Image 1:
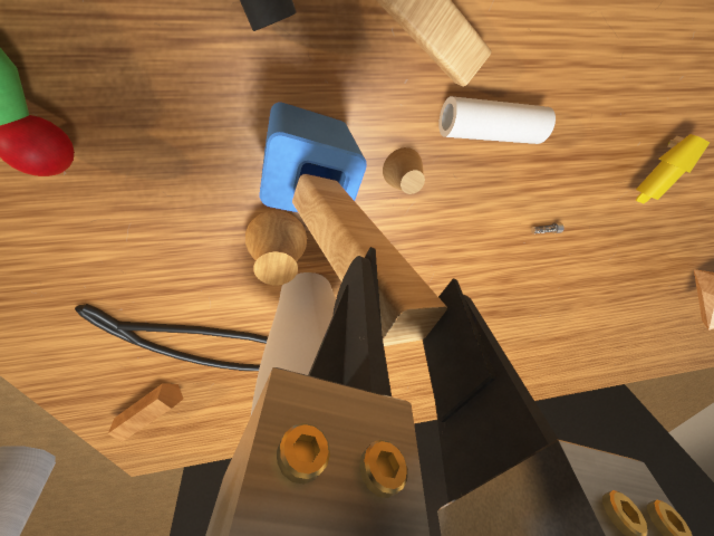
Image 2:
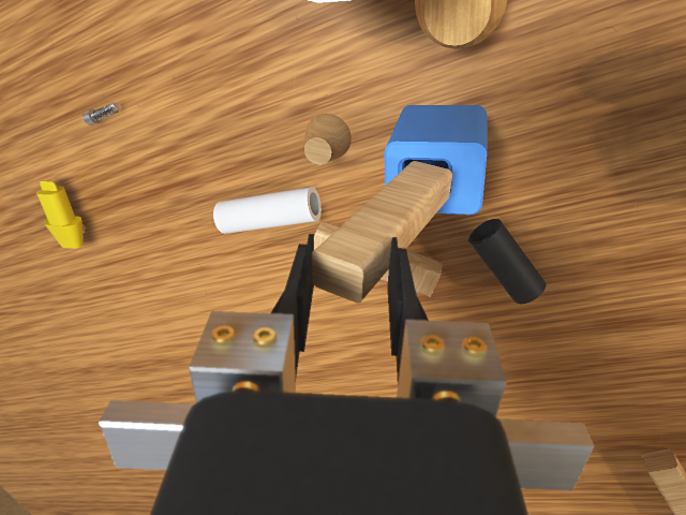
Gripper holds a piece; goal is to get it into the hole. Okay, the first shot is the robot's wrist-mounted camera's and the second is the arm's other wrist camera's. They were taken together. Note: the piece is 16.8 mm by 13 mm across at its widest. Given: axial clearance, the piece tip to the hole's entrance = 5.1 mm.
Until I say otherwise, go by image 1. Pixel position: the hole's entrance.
[321, 185]

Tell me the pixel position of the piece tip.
[315, 193]

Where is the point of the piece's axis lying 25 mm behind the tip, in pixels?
[343, 229]

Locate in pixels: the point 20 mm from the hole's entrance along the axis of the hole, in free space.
[327, 210]

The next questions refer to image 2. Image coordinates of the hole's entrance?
[424, 178]

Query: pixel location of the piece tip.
[429, 180]

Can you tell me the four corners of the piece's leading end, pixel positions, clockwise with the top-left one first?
[410, 159], [453, 170], [448, 202], [407, 190]

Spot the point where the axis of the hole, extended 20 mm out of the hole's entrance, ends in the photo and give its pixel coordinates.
[418, 202]

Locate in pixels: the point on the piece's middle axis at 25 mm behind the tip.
[401, 210]

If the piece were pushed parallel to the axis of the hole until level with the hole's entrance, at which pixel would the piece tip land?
[430, 175]

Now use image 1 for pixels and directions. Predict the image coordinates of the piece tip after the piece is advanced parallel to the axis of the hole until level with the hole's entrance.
[314, 187]

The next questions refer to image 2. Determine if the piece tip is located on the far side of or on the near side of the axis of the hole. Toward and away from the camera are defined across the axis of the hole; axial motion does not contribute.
Near side

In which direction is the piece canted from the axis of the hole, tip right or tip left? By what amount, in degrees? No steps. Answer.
17° right

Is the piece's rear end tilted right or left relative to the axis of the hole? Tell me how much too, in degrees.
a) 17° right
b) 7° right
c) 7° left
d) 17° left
d

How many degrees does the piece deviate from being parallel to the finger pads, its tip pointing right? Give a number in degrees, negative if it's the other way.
28

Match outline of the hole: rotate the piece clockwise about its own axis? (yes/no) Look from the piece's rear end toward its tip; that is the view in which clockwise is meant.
No

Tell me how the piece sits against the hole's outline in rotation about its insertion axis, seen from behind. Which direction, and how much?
Clockwise, 5 degrees

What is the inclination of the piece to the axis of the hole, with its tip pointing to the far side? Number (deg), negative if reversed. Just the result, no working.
-3

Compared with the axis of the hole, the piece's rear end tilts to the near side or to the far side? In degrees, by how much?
3° to the far side

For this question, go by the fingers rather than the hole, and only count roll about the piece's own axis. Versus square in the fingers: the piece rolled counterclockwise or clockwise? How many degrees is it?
1° counterclockwise
